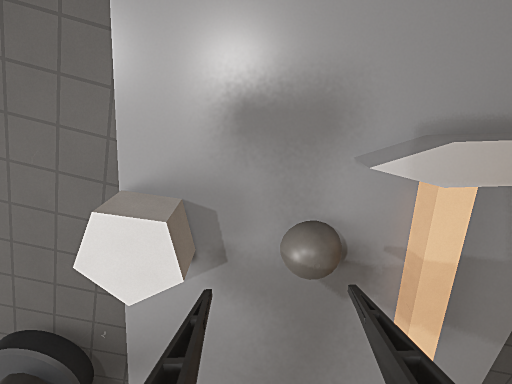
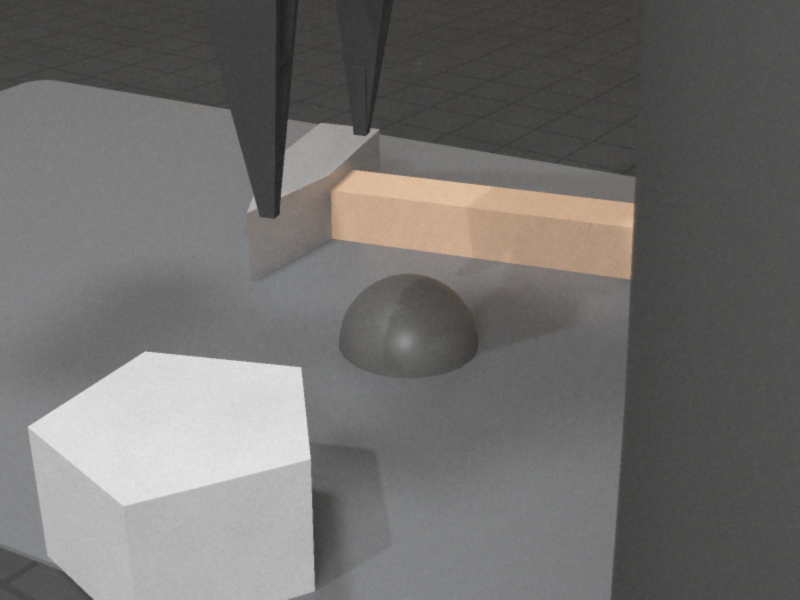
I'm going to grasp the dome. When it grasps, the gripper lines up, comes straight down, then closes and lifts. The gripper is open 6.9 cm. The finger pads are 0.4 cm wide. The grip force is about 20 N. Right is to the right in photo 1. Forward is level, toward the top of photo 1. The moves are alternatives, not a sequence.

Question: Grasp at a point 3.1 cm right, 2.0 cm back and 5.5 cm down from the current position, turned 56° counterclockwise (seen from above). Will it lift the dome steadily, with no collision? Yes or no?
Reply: No

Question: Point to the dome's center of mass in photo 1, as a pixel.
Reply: (312, 254)

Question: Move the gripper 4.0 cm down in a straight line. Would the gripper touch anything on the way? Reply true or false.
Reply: false

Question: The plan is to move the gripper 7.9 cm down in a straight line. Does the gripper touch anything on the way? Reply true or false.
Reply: true
